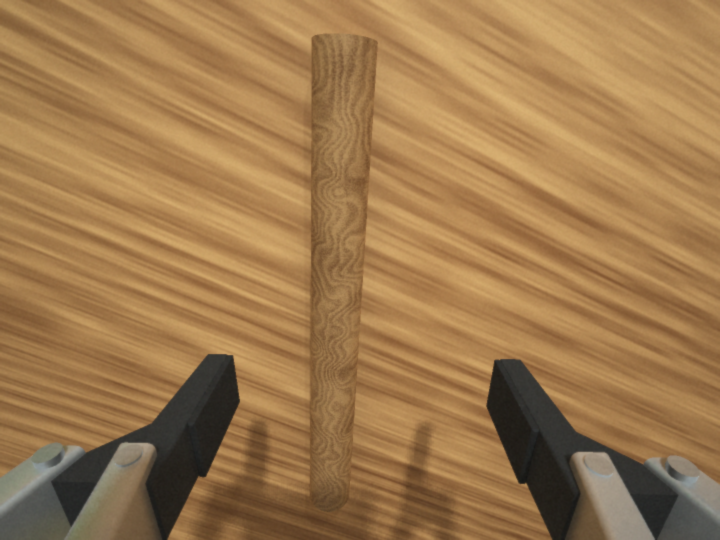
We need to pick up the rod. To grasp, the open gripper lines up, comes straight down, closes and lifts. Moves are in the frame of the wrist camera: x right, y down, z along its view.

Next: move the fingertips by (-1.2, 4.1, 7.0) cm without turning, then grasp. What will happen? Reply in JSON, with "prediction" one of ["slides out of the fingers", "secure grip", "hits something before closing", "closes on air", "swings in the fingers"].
{"prediction": "secure grip"}

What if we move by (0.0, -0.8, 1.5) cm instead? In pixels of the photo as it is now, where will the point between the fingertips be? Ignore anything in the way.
(362, 340)

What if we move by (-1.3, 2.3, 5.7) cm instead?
(333, 393)

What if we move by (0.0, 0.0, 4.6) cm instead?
(362, 347)

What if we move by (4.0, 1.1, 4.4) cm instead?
(461, 375)

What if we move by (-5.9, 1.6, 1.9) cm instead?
(187, 410)

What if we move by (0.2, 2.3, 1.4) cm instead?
(369, 437)

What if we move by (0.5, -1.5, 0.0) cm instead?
(381, 329)
